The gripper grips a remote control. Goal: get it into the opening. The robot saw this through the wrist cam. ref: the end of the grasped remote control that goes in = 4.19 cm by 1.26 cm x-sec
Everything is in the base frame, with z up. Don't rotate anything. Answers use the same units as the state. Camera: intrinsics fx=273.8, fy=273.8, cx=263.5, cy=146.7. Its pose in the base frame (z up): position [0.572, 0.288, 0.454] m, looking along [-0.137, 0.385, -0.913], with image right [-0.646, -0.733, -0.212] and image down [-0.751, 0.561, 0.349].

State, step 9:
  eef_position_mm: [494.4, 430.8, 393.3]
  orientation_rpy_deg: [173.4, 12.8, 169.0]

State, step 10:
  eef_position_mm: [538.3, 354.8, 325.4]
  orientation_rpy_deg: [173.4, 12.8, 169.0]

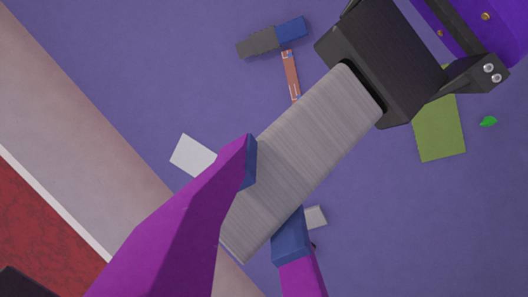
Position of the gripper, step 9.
[494.4, 430.8, 393.3]
